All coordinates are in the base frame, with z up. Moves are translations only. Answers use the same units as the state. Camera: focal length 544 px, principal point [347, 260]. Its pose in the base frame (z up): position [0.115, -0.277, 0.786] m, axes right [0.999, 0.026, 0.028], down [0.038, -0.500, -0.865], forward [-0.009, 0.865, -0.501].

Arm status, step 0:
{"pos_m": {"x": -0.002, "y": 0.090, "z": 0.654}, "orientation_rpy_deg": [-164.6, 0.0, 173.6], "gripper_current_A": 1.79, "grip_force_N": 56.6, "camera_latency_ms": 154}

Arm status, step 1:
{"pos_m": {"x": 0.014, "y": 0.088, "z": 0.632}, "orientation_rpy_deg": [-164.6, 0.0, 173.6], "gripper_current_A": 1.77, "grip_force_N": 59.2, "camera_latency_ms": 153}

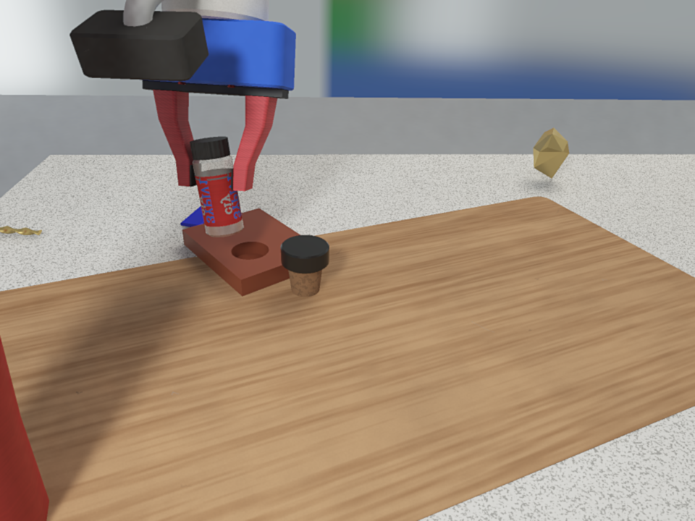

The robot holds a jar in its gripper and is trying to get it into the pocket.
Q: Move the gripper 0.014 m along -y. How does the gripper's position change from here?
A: {"x": 0.000, "y": -0.014, "z": 0.000}

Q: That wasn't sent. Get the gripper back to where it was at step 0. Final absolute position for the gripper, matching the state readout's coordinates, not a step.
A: {"x": -0.002, "y": 0.090, "z": 0.654}

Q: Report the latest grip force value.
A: 59.2 N
